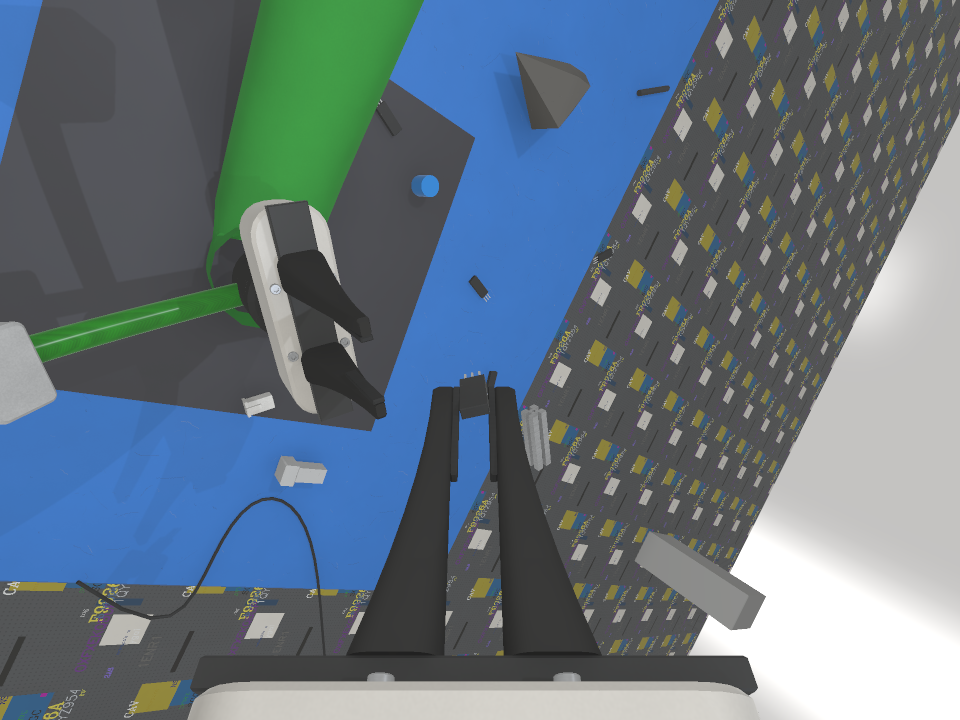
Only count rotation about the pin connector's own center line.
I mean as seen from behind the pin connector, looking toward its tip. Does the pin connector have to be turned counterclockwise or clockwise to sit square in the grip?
Clockwise
